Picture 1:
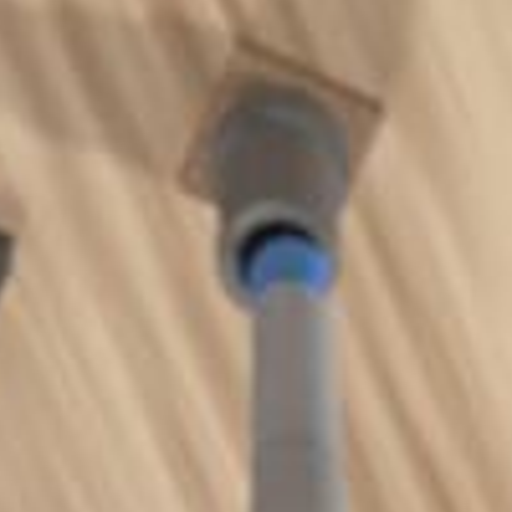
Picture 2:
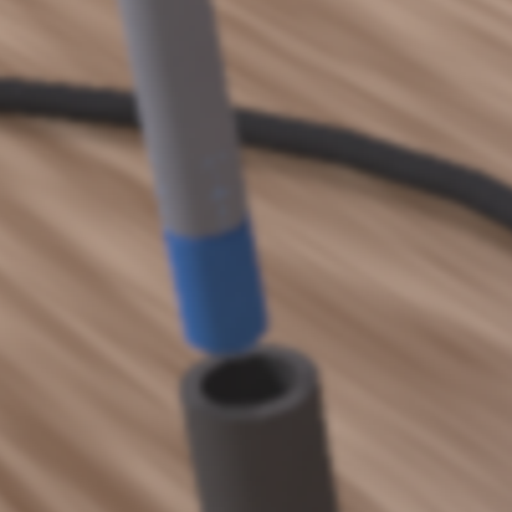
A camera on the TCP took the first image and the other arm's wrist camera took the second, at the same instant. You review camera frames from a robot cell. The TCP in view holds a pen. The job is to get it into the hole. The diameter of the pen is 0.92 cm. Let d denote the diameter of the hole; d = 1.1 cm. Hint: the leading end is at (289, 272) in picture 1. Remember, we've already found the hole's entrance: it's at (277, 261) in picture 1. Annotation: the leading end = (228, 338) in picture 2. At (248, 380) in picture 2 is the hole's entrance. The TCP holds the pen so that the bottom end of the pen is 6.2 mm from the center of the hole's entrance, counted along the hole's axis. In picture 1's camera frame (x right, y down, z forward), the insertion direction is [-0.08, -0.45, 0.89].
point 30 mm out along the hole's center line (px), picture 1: (275, 352)
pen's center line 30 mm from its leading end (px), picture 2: (180, 82)
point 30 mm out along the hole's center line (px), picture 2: (208, 133)
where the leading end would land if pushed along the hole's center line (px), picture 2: (237, 387)
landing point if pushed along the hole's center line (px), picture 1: (289, 255)

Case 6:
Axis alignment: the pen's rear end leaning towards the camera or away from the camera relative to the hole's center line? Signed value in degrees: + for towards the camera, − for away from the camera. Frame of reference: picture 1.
-1

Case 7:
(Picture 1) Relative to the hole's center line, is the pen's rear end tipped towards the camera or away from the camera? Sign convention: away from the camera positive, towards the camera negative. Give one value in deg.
1

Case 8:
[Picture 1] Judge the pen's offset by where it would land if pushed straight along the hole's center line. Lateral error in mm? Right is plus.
1.5 mm

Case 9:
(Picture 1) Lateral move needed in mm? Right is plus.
-1.5 mm

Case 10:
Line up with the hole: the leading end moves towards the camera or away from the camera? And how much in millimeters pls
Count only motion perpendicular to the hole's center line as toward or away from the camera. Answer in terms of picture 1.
away, 0.9 mm

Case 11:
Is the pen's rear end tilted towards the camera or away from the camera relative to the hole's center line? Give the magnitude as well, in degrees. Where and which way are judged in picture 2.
away, 1 degree
